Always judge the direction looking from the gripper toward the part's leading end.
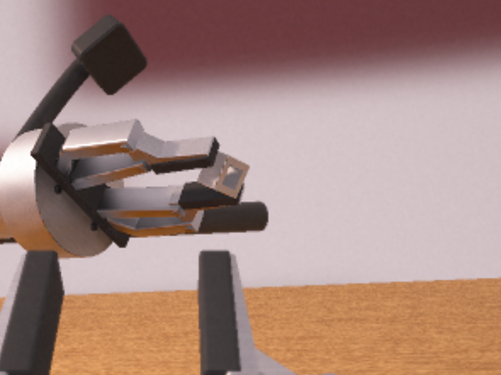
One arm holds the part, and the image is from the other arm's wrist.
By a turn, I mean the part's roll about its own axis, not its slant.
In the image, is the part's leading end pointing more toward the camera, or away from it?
Toward
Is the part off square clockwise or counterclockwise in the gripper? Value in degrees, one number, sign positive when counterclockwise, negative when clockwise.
-24
